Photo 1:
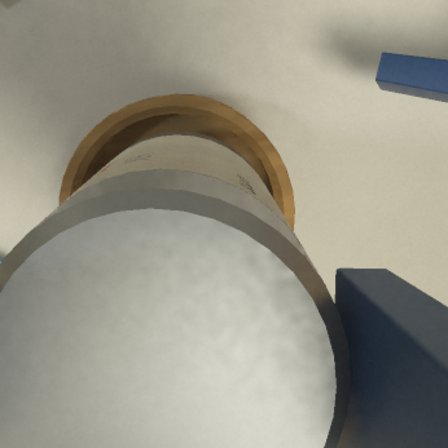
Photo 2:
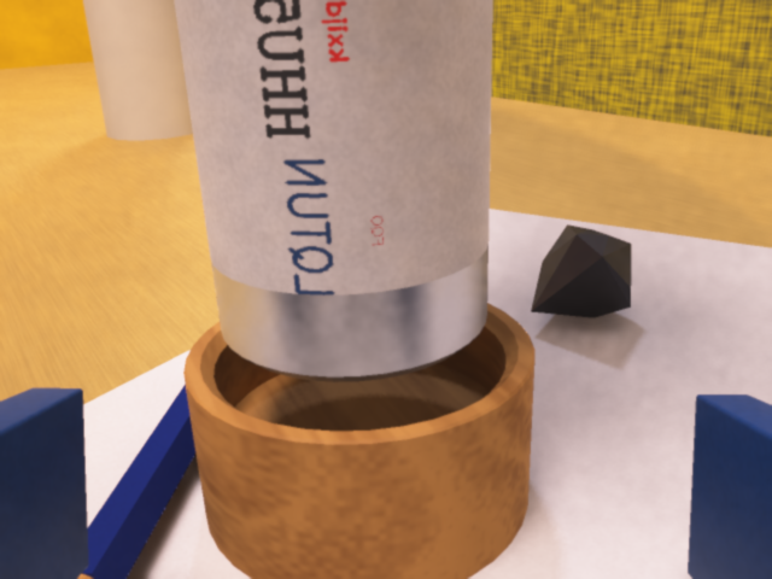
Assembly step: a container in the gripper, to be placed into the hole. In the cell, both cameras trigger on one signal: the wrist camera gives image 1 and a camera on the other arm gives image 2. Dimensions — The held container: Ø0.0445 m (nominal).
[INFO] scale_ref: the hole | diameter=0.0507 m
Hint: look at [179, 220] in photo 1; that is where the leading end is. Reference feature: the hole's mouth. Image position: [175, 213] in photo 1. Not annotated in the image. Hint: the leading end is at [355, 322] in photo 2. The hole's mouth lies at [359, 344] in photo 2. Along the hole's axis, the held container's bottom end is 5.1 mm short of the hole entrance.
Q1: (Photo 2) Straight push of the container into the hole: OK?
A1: Yes. It's lined up and straight, so guide it straight in.
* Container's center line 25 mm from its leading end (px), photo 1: [176, 243]
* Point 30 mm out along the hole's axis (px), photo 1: [168, 238]
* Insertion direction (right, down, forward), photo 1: [0.08, -0.12, 0.99]
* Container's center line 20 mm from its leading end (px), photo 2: [348, 208]
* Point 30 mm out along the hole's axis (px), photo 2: [350, 175]
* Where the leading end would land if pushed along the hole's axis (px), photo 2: [356, 349]
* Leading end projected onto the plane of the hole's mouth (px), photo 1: [180, 217]
